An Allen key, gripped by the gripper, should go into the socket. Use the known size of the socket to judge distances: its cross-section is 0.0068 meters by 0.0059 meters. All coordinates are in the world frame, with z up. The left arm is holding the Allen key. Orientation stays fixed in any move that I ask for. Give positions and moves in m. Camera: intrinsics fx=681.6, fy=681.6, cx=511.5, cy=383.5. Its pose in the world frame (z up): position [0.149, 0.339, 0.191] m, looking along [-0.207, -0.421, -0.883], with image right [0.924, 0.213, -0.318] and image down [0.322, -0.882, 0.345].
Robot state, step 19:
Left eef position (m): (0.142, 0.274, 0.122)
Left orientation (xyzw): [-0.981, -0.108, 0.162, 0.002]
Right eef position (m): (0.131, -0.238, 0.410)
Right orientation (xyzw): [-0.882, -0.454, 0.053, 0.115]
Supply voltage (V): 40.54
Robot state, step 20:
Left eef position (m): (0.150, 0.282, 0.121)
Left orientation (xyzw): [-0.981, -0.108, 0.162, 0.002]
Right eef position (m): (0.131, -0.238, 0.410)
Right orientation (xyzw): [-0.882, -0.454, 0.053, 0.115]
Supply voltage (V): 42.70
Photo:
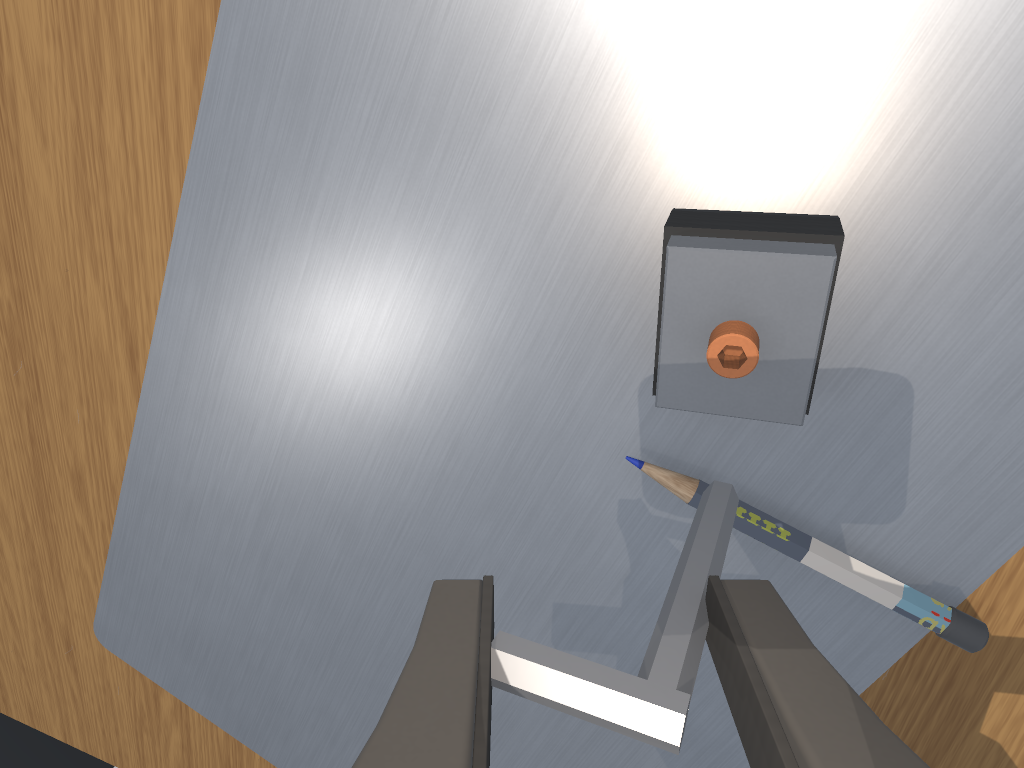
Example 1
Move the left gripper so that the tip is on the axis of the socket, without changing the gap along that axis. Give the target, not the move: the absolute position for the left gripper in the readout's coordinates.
(0.149, 0.282, 0.121)

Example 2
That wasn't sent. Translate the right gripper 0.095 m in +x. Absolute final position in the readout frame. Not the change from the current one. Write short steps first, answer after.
Now at (0.131, -0.238, 0.410)
Move by (0.095, 0.000, 0.000)
x: 0.131 + 0.095 = 0.226
y: -0.238 + 0.000 = -0.238
z: 0.410 + 0.000 = 0.410
=> (0.226, -0.238, 0.410)

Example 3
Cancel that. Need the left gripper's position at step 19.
(0.142, 0.274, 0.122)

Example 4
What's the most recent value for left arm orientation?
[-0.981, -0.108, 0.162, 0.002]
